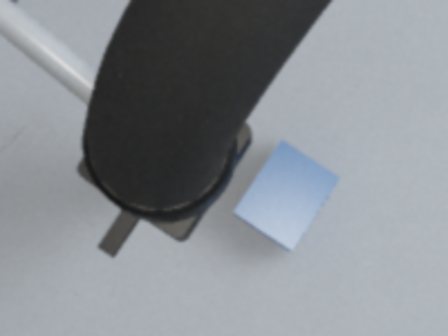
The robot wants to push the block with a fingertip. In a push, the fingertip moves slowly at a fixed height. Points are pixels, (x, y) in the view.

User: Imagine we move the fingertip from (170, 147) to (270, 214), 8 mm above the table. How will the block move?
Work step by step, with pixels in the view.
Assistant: In the view, it goes mostly right.
The center of mass is at (286, 196).
The push's line passes below the center of mass.
Pushing right, below the center of mass, turns it counterclockwise.
Answer: It slides, and turns counterclockwise by about 25° (seen from above).
